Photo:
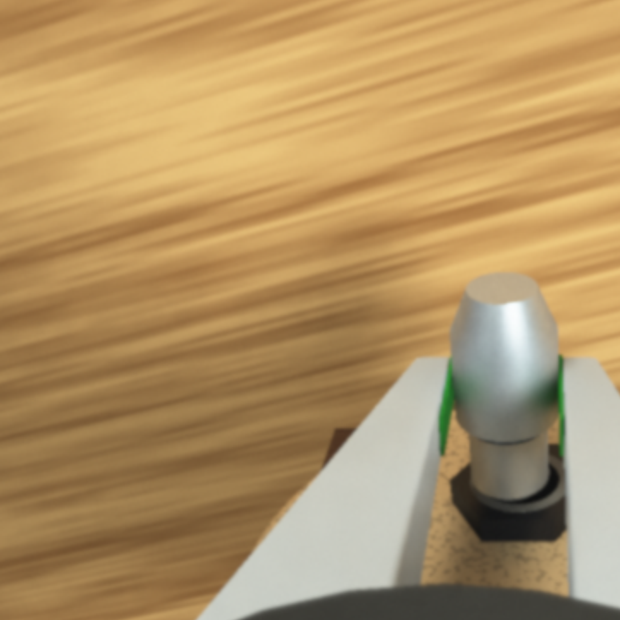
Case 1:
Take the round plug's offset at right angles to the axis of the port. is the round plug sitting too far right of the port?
no
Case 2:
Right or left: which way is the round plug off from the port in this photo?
It's off to the left.
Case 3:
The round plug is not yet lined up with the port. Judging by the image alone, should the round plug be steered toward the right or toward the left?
Toward the right
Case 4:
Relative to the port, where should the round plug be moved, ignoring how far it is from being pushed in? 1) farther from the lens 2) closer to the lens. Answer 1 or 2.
1
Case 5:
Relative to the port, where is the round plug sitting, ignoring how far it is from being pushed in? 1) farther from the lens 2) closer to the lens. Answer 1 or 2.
2
